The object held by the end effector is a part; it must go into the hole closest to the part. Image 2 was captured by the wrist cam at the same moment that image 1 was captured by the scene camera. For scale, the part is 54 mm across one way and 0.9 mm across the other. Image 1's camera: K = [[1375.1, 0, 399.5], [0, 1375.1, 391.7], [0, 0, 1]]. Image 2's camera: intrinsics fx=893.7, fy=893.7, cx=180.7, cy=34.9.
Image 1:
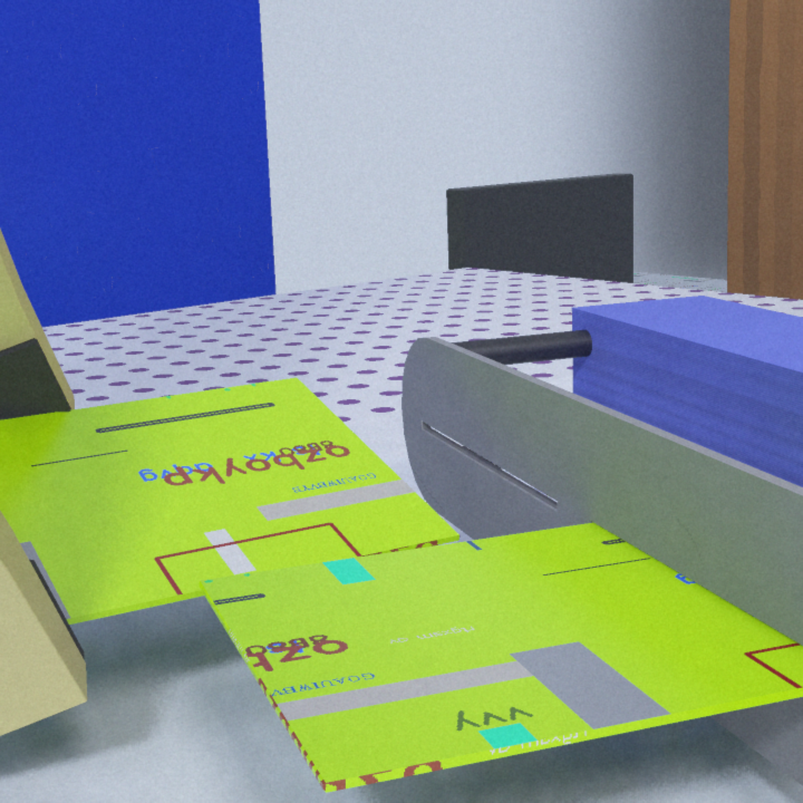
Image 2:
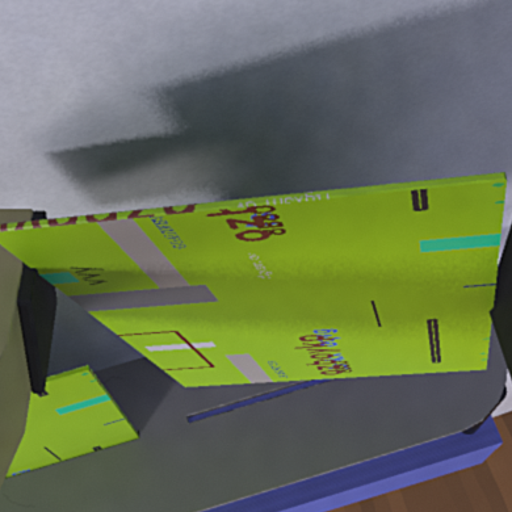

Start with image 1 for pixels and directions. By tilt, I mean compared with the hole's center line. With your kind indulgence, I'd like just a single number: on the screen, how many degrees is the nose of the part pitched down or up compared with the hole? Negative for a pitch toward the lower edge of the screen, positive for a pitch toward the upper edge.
+3°
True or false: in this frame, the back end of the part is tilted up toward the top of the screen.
False
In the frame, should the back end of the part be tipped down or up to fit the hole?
up
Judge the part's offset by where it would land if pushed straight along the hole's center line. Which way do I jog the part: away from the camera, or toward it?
away
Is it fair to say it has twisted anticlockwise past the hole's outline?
No
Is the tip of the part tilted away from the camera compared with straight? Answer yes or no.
yes
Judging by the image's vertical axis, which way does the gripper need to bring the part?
Down
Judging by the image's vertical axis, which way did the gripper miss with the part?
Up
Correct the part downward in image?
Yes
